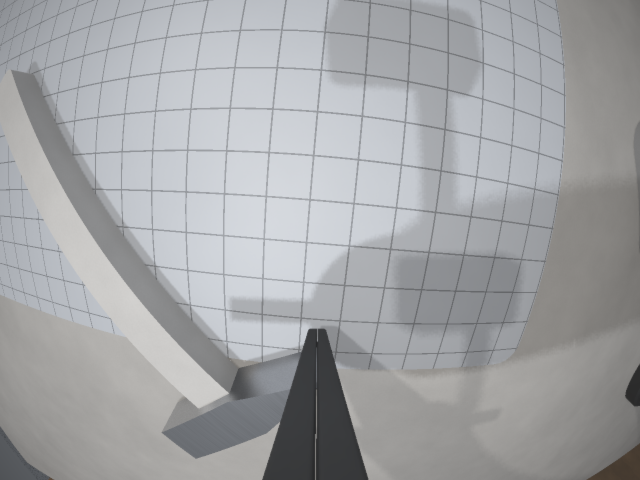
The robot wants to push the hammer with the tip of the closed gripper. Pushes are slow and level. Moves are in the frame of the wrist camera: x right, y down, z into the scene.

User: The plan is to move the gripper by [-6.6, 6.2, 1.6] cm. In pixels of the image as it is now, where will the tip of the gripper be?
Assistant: [209, 415]

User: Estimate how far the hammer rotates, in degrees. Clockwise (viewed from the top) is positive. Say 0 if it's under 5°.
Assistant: 33

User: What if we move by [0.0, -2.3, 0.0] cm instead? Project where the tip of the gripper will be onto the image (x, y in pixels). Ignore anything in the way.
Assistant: [317, 286]
